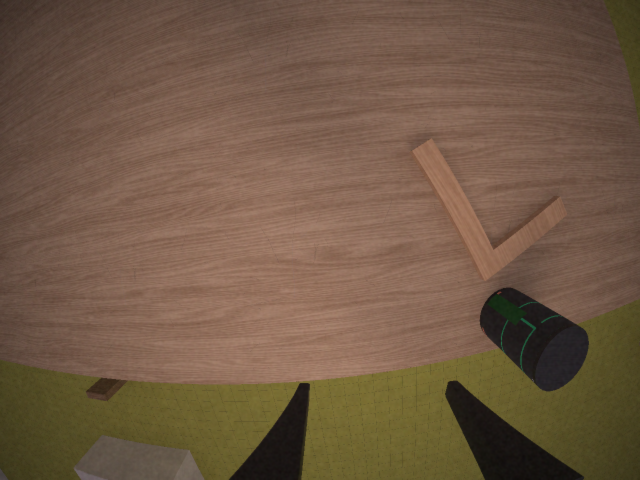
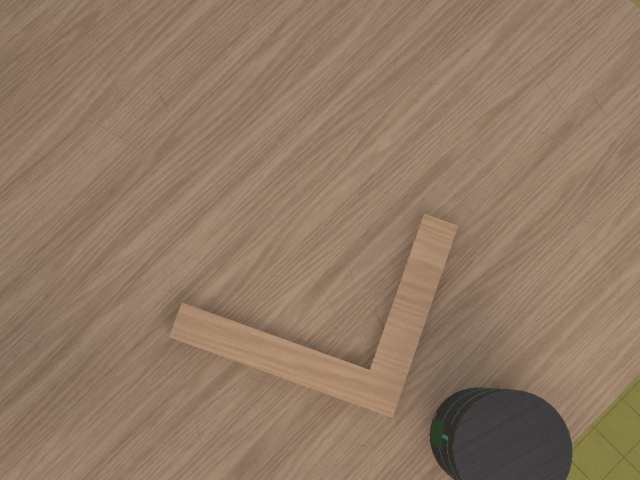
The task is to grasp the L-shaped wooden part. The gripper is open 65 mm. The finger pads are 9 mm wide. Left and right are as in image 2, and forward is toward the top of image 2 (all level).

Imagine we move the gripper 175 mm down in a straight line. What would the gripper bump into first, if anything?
Nothing
